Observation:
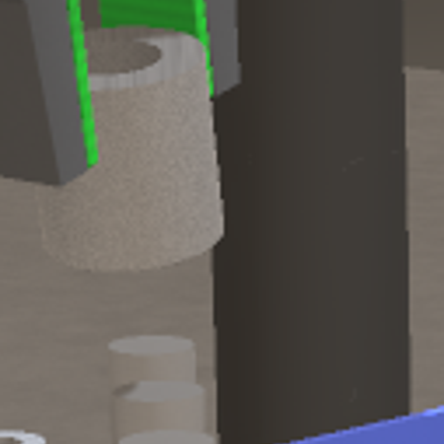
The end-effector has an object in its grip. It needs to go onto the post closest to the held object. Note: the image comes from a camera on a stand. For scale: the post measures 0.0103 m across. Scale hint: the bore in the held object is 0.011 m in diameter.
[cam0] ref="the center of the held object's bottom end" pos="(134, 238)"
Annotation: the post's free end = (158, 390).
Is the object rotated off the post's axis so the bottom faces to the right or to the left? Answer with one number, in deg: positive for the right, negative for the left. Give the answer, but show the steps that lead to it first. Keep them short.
Bottom at (134, 238)
20 mm back along its center line: (114, 73)
If it were straight, that would be at (128, 64)
The difference has a component of 14.2 px to the left
At about 9.11 px/mm, that's 14.2 / 9.11 = 1.6 mm
Its top leans asin(1.6 / 20) = 5° that way, so its bottom points to the right
Answer: 5
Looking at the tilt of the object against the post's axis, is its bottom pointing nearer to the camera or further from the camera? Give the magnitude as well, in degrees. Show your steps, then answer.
If it were straight, the object would be seen about 79° from end-on
It's seen about 68° from end-on
Its top leans 79 - 68 = 11° nearer to the camera, so its bottom points further from the camera
Answer: Further, 11°
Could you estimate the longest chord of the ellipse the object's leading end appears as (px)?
180 px
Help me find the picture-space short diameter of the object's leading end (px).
67 px
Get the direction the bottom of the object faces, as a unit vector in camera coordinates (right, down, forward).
[0.01, 0.89, 0.45]
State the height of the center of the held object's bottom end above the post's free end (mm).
17.5 mm
